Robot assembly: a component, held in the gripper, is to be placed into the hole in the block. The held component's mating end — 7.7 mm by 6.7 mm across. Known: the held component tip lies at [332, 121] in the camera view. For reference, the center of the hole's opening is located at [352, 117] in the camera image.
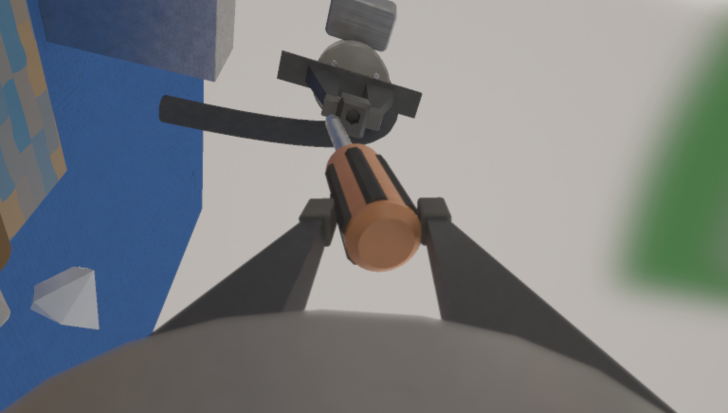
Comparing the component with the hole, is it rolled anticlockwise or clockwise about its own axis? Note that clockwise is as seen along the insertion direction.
anticlockwise
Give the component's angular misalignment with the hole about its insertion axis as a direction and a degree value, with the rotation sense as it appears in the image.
anticlockwise 17 deg
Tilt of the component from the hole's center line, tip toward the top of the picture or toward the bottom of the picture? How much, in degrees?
2° up
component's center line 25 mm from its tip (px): [338, 135]
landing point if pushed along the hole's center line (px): [333, 112]
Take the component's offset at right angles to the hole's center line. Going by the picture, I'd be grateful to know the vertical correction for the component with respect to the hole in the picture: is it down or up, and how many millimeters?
Down, 3 mm
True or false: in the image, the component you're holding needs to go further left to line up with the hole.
False
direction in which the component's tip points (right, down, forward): [-0.24, -0.46, 0.85]
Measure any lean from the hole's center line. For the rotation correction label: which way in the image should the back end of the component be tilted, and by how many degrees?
Left, 8°
